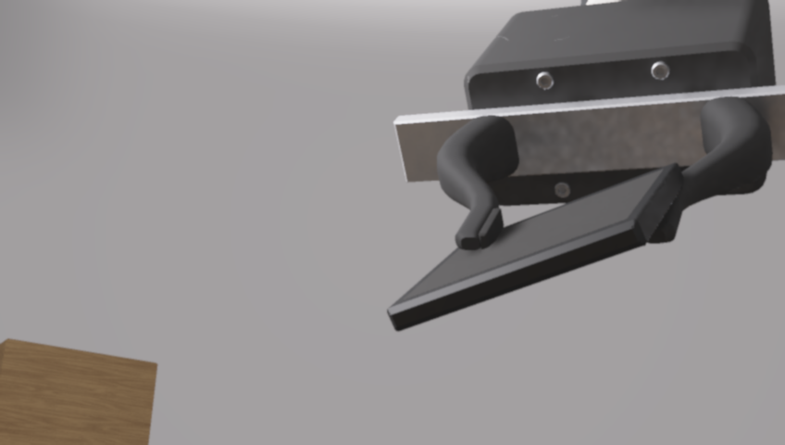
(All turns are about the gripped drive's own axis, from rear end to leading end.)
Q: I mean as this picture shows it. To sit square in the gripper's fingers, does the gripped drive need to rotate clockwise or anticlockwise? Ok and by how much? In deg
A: 18° clockwise
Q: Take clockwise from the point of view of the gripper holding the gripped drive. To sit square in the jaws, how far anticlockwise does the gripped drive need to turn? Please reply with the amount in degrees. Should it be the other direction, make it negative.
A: 18
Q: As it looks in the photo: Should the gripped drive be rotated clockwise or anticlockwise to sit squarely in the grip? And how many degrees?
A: 18° clockwise
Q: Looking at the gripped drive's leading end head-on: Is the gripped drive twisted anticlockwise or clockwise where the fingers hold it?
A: Anticlockwise
